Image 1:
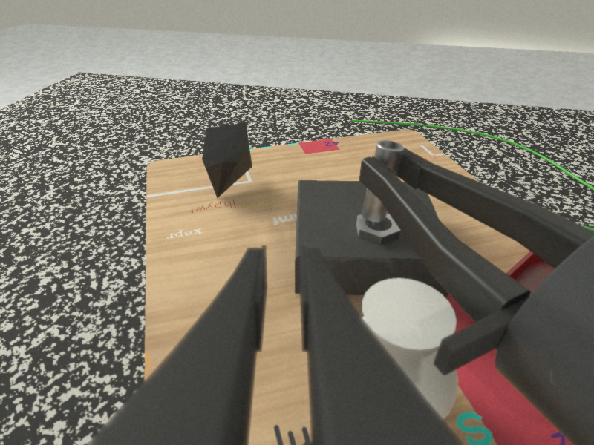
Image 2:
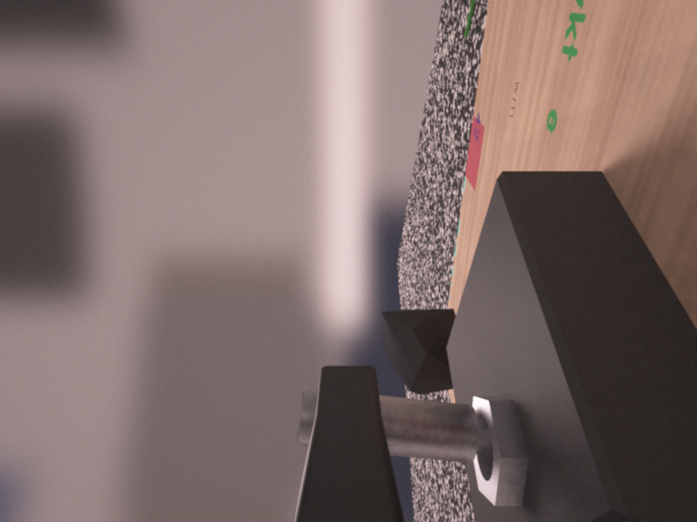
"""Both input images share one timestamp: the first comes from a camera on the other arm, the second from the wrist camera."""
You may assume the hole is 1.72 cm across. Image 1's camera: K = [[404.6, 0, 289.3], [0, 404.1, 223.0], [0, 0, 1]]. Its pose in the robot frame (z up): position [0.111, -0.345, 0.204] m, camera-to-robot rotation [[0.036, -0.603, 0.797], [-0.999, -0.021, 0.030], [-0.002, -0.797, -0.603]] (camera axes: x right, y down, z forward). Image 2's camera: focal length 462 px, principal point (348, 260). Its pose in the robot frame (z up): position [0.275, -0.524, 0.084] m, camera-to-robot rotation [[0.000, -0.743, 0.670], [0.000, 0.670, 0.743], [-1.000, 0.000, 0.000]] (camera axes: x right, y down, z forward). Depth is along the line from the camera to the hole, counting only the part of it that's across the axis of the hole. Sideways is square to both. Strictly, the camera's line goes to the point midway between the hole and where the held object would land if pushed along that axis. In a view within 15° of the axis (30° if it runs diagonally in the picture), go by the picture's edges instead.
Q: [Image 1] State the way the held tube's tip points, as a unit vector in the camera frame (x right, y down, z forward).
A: [-0.09, 0.83, 0.55]

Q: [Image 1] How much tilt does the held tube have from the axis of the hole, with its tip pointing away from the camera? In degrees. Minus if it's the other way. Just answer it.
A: -5

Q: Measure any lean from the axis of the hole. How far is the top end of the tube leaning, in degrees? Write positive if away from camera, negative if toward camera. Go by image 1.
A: +5°

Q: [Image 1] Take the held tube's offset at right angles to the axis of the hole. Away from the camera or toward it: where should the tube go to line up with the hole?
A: Toward it

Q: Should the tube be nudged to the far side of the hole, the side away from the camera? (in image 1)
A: No

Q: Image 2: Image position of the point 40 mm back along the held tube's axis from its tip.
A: (331, 419)

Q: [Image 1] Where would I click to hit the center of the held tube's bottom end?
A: (373, 215)

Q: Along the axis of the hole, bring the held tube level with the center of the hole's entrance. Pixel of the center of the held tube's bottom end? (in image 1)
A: (373, 218)

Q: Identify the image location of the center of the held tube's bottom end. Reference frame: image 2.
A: (469, 433)

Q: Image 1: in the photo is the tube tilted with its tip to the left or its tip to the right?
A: left

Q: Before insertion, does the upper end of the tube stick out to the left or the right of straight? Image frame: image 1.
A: right

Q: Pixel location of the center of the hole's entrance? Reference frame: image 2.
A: (483, 447)

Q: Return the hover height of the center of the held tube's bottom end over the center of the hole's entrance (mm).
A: 2 mm

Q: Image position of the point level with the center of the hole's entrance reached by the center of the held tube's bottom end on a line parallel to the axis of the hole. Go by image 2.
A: (478, 433)

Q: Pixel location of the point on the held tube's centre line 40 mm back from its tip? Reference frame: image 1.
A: (387, 159)

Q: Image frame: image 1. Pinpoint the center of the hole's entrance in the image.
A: (378, 222)
